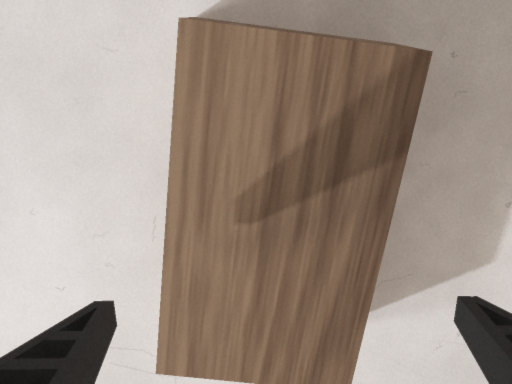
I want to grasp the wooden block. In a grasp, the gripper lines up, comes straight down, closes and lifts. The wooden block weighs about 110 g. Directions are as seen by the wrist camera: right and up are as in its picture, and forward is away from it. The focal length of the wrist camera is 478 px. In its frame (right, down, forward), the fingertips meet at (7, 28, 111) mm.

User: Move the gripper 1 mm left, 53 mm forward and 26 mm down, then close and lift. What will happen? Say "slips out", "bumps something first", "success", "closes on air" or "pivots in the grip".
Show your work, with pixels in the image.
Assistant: Open fingertips: (157, 350) and (388, 347)
Their height above the table: 12 mm
Way in: clear.
The fingers overlap it by 21 mm from their tips.
They meet a corner or a slope.
That's too steep for friction to hold.
Answer: slips out
